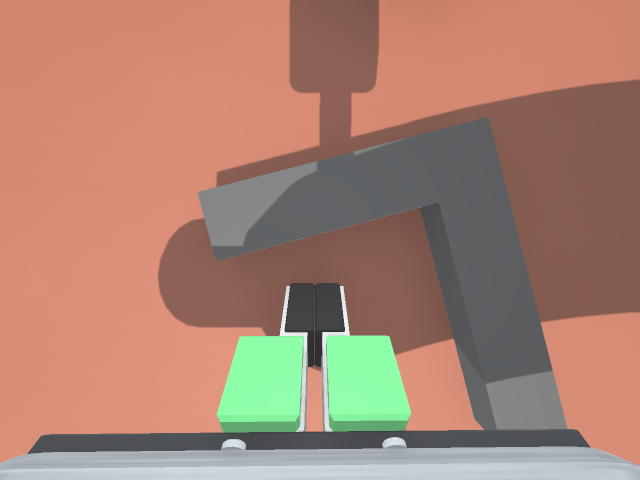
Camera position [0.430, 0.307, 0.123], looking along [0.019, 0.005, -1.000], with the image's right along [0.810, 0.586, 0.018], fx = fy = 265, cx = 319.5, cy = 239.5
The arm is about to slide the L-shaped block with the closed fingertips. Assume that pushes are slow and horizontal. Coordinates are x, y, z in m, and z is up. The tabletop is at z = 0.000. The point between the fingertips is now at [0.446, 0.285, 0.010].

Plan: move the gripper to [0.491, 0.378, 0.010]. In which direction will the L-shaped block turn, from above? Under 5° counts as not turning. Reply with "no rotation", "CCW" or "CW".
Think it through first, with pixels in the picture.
The push goes from [314, 301] to [524, 188].
In the picture, it goes mostly right.
The center of mass is at [414, 248].
The push's line passes through the center of mass.
Pushing right, through the center of mass, slides it with almost no turn.
Answer: no rotation
